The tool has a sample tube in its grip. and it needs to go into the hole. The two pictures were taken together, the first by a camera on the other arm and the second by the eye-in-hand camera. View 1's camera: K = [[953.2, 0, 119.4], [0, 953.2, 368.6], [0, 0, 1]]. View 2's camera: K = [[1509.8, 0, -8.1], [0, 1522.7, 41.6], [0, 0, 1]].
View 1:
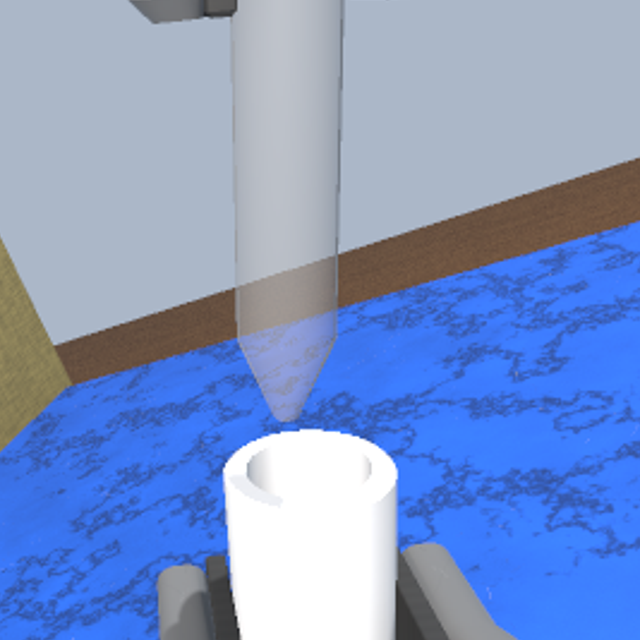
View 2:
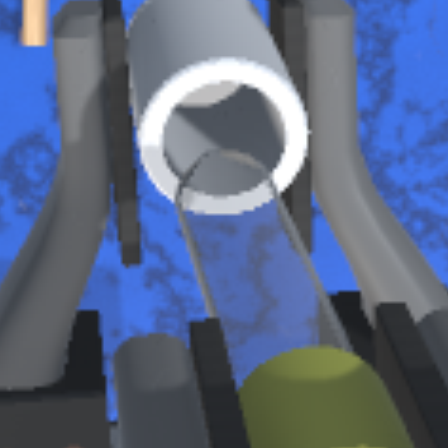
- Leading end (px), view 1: [286, 416]
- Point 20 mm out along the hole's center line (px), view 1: [301, 285]
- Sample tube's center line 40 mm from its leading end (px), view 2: [293, 374]
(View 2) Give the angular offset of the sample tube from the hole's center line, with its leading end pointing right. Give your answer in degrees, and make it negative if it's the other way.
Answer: -2.3
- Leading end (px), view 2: [211, 161]
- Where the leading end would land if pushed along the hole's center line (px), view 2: [204, 138]
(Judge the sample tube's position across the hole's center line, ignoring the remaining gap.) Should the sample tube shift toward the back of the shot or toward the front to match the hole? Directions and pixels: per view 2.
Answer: Toward the back
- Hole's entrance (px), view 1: [308, 467]
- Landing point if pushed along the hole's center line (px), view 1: [288, 467]
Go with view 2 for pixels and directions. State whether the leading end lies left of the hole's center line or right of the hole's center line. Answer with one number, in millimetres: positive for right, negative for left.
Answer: -1.9
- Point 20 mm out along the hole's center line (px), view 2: [250, 225]
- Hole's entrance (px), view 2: [224, 139]
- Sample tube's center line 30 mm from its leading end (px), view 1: [286, 117]
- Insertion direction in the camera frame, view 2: [0.02, -0.33, 0.94]
